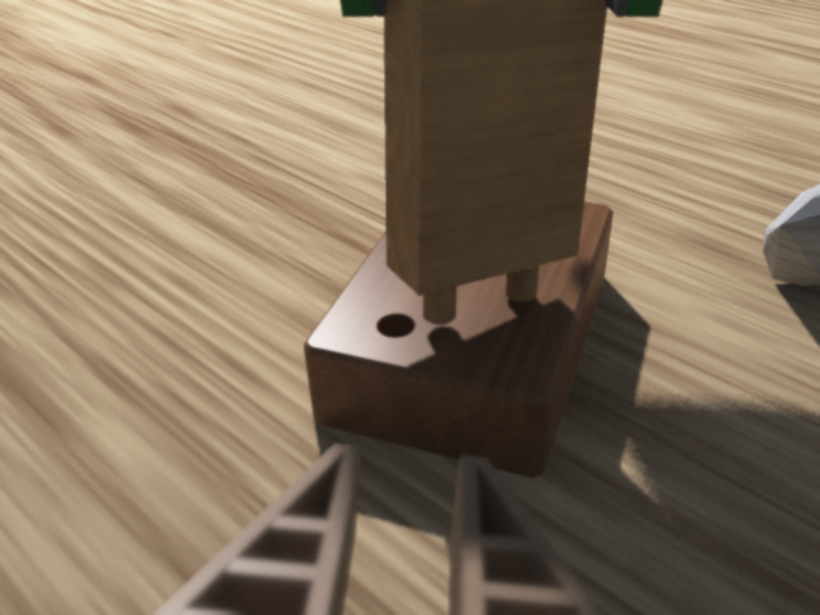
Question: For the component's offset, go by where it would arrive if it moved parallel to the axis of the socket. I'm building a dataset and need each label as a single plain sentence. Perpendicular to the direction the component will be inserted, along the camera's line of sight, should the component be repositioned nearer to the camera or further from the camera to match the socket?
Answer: It should be repositioned further from the camera.
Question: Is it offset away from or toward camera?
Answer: Toward
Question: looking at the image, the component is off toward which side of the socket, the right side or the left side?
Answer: the right side
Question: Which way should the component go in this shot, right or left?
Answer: It should go left.
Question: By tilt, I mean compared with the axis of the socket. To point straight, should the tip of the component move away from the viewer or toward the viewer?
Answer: away
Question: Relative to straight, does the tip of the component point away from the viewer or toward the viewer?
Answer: toward
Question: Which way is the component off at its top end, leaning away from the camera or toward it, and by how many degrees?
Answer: Away from the camera, 7°
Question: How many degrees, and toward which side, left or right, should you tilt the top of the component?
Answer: 2 degrees, left
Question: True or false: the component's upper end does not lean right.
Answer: false
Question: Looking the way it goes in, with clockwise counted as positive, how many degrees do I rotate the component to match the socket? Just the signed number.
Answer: -42
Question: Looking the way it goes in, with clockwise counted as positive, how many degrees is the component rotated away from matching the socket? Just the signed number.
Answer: +42
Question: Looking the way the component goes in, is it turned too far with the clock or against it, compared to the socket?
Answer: With it
